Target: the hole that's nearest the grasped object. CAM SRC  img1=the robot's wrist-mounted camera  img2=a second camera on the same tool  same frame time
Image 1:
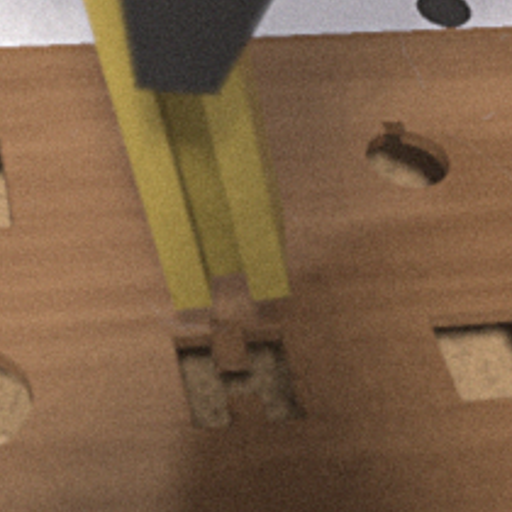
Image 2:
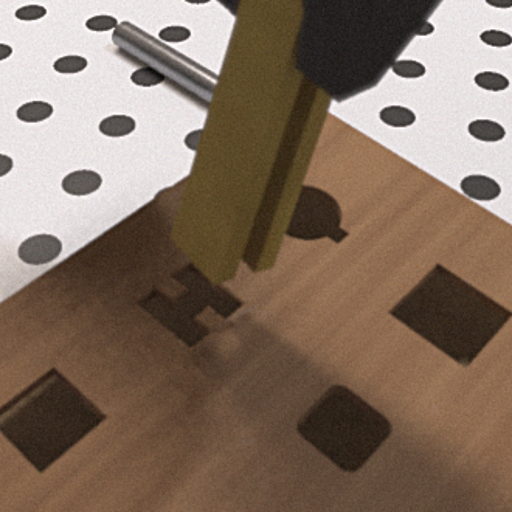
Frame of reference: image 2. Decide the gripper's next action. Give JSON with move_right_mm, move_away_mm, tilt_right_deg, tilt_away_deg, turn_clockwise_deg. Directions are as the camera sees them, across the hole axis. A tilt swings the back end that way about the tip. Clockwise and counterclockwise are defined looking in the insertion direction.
{"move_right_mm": -3.7, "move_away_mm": 1.2, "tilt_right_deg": -11, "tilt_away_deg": -13, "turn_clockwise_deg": -11}
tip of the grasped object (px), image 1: [232, 263]
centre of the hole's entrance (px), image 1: [239, 374]
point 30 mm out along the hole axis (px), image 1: [283, 144]
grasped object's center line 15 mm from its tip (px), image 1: [203, 152]
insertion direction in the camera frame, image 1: [-0.09, 0.80, 0.59]
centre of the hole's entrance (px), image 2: [190, 302]
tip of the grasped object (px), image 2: [220, 256]
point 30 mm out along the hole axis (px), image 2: [201, 153]
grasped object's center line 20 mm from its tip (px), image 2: [259, 135]
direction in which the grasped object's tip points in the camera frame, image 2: [-0.28, 0.88, 0.38]
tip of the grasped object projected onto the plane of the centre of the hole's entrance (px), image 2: [215, 311]
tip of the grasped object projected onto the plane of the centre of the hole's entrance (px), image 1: [217, 346]
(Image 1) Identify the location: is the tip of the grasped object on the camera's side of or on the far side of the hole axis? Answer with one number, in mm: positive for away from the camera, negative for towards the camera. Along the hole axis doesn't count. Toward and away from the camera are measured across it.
3
